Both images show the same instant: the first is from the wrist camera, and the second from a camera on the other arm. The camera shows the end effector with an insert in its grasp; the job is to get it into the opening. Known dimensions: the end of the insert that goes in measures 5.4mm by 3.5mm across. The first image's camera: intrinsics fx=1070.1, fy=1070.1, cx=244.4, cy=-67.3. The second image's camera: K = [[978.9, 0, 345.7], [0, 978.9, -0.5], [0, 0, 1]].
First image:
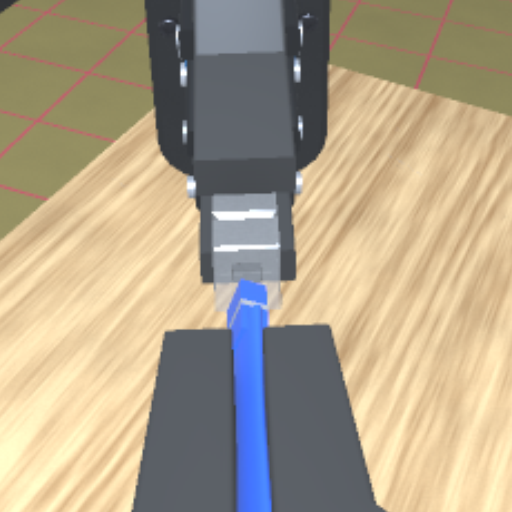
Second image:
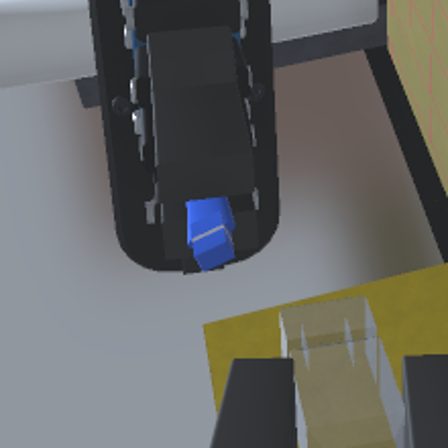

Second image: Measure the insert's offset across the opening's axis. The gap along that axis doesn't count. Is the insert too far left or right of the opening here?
left

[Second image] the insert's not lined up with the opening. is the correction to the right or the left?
to the right

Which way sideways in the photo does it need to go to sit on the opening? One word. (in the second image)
right

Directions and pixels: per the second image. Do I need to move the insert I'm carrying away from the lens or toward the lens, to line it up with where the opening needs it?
I need to move it away from the lens.

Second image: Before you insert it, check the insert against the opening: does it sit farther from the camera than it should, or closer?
Closer
